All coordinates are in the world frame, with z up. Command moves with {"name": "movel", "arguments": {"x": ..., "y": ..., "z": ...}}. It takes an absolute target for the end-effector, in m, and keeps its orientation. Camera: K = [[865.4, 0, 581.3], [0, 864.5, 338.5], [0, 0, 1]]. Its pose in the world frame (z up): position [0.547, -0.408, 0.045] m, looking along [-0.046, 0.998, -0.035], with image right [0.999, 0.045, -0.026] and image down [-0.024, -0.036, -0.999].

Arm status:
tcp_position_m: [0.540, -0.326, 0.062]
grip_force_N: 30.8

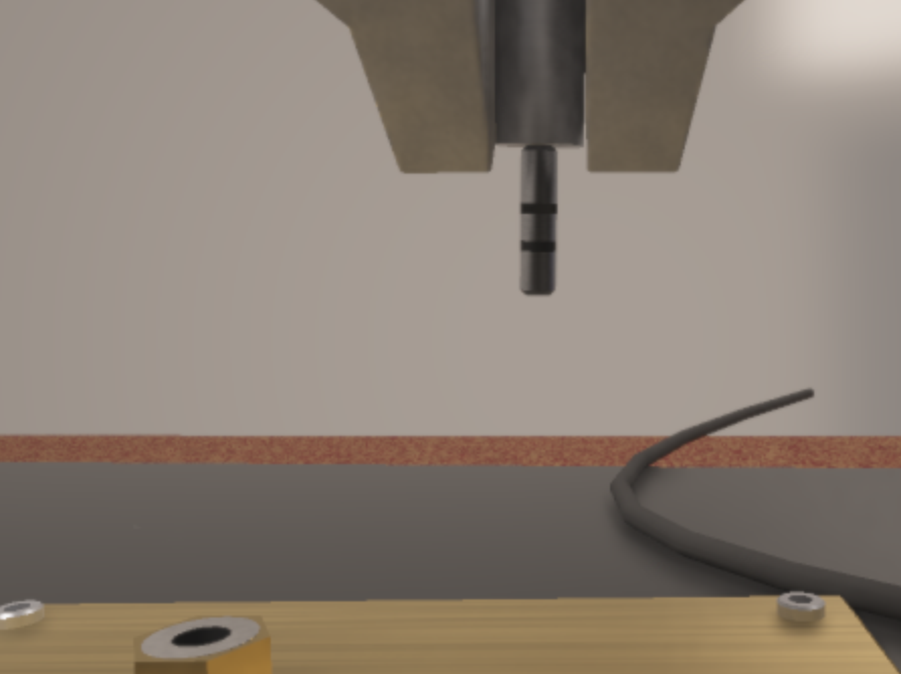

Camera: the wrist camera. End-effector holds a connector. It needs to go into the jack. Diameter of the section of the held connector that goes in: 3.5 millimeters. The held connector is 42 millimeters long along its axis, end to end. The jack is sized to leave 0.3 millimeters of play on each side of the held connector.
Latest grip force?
30.8 N
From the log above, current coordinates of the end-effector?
[0.540, -0.326, 0.062]
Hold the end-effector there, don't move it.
{"name": "movel", "arguments": {"x": 0.540, "y": -0.326, "z": 0.062}}
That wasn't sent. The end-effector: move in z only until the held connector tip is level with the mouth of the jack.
{"name": "movel", "arguments": {"x": 0.540, "y": -0.326, "z": 0.038}}
